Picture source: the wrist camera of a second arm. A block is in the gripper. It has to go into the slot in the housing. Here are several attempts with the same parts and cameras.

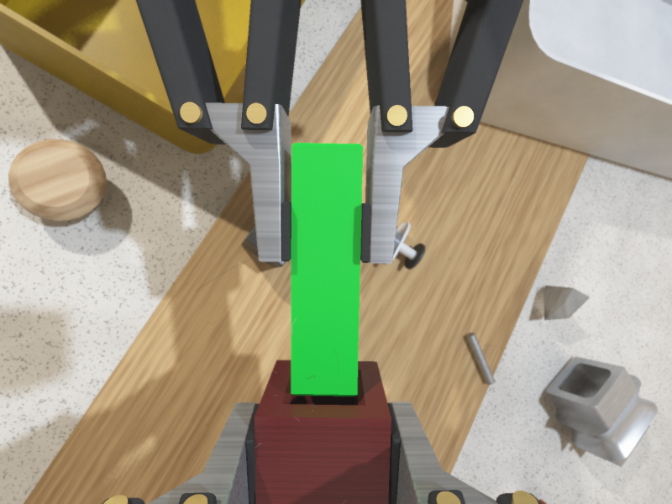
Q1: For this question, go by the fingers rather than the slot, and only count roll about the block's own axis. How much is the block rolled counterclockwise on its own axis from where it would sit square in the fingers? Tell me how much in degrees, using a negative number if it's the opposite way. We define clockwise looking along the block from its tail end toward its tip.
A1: 0.0

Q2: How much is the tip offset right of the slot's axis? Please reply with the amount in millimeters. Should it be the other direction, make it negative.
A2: 0

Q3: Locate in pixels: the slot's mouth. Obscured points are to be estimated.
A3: [325, 384]

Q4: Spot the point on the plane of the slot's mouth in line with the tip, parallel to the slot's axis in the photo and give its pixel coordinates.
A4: [325, 384]

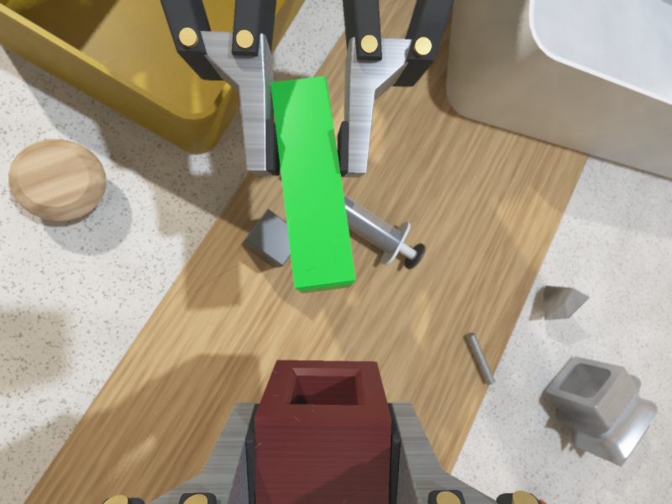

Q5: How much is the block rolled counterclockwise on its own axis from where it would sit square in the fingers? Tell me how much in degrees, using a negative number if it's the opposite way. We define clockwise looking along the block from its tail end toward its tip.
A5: -2.6

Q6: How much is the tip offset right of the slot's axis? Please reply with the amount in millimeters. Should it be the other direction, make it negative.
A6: 0

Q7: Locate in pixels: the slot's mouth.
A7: [325, 384]

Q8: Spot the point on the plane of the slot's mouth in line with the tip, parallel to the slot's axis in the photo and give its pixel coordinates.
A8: [325, 369]
